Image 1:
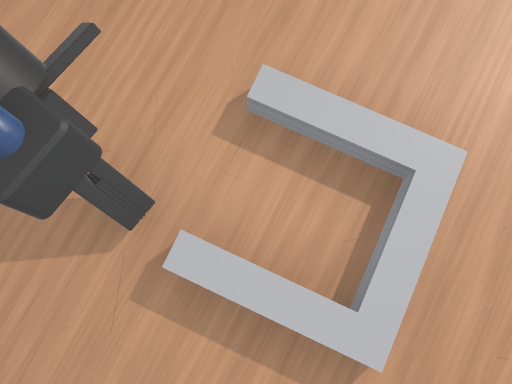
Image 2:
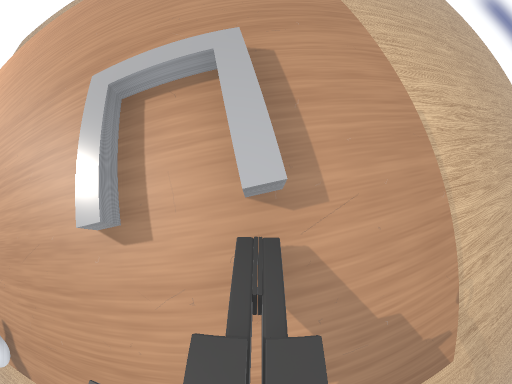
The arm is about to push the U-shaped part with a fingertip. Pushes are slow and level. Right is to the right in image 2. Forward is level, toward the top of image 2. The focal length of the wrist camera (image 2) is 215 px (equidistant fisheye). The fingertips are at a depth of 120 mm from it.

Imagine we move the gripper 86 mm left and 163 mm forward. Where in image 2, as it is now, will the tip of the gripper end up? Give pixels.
[163, 55]

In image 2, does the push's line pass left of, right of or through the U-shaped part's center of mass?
Right of it

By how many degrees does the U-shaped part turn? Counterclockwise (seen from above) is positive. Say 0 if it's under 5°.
9
